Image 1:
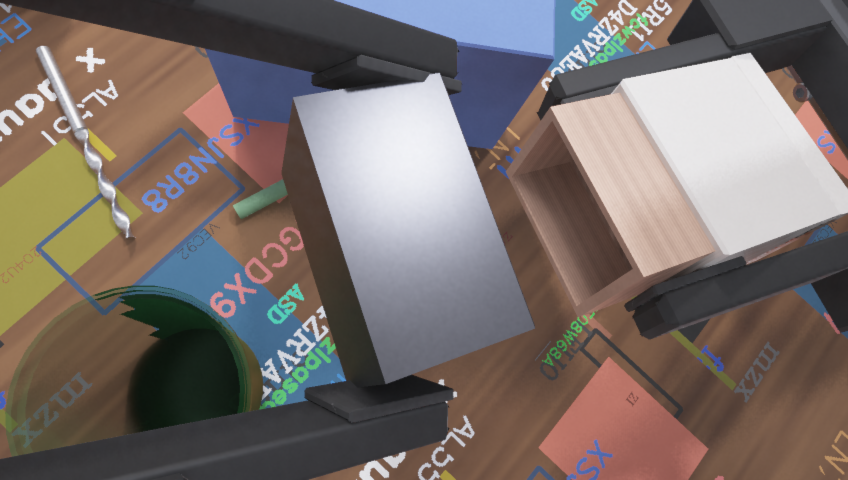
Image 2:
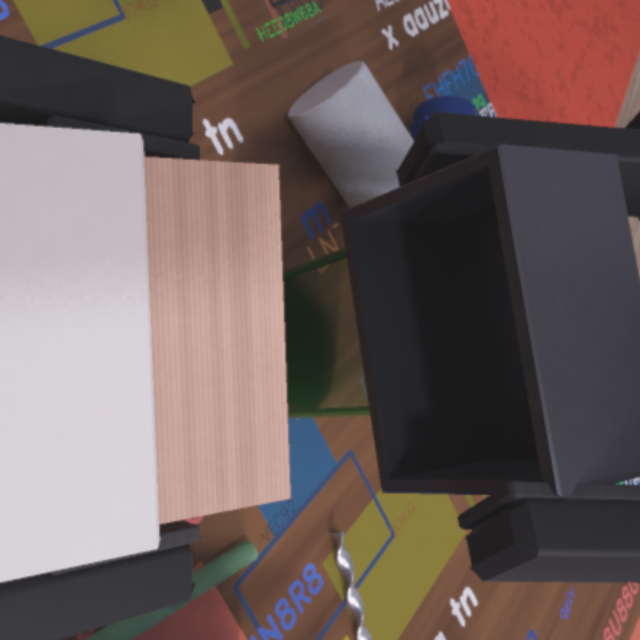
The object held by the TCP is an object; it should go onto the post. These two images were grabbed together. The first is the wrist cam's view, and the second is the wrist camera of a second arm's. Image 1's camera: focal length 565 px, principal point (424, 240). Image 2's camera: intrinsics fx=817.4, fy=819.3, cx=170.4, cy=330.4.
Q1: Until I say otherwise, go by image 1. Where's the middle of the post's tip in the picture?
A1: (564, 216)

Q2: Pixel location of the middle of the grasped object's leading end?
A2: (454, 223)

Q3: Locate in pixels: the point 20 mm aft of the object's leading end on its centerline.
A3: (339, 254)

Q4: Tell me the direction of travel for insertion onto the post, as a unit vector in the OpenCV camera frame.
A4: [0.90, -0.25, 0.36]

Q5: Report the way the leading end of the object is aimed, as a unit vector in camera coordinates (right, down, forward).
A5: [0.90, -0.25, 0.36]

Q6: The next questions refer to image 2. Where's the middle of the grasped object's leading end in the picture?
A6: (434, 335)

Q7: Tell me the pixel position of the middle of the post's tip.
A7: (223, 331)

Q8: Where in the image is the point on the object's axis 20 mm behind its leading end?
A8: (536, 327)

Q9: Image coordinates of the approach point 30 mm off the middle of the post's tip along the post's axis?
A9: (406, 319)

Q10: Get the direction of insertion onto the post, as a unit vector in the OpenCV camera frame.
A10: [-0.87, 0.05, -0.50]

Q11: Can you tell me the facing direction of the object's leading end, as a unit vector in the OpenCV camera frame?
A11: [-0.87, 0.05, -0.50]

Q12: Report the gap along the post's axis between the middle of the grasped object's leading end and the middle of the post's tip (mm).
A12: 26.1 mm

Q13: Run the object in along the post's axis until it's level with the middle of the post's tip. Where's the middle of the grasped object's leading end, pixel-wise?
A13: (266, 348)

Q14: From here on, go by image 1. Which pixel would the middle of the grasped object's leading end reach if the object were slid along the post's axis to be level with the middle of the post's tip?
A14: (580, 188)

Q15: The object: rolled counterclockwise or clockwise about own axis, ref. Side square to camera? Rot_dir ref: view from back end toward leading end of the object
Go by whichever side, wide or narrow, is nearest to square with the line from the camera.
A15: counterclockwise

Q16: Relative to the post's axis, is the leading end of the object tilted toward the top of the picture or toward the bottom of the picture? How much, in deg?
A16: 0.0°

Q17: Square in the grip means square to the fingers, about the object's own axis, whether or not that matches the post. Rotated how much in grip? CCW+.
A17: +17.1°

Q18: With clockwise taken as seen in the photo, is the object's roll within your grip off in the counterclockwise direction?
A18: Yes

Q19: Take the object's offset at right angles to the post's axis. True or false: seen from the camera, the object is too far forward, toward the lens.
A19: True

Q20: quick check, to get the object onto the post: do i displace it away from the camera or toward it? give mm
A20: away from the camera, 7.2 mm

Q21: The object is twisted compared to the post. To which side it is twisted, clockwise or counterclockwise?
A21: Clockwise

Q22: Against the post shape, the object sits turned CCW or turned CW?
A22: CW
